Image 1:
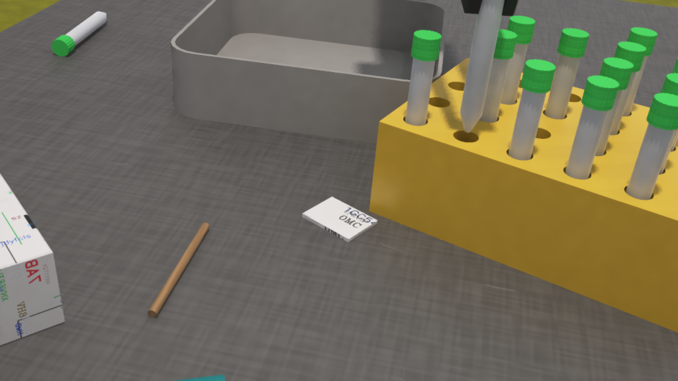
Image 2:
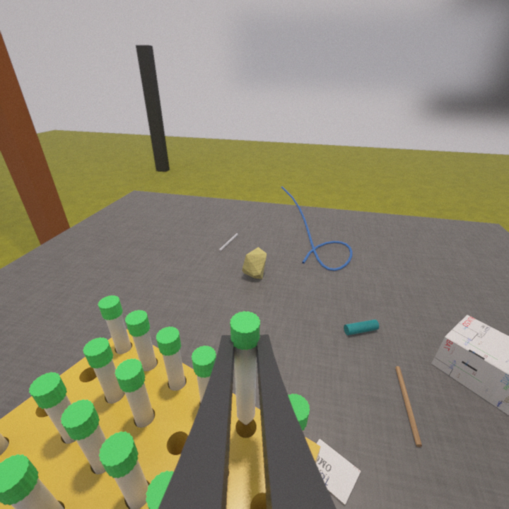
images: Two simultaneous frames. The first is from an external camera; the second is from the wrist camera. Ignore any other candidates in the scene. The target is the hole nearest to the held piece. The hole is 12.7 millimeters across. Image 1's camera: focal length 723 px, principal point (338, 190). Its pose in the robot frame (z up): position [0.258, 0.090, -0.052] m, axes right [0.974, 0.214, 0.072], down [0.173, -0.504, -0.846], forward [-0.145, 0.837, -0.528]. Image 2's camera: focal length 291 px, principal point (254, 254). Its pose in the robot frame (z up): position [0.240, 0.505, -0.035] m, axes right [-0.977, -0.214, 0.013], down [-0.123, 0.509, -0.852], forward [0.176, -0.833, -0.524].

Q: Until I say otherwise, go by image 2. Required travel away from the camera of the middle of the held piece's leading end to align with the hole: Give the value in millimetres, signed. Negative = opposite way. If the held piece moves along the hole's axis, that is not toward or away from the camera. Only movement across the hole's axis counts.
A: -1

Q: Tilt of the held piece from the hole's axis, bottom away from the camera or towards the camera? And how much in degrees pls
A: 0°
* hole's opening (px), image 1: (466, 136)
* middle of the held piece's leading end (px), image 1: (467, 131)
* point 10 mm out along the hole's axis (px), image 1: (469, 118)
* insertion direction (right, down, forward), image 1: [-0.07, 0.85, 0.53]
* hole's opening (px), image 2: (246, 426)
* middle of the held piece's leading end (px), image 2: (245, 422)
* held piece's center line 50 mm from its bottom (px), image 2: (245, 367)
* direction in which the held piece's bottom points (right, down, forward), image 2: [-0.01, 0.85, 0.52]
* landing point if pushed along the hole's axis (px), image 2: (245, 425)
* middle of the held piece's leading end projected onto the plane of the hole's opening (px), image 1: (466, 137)
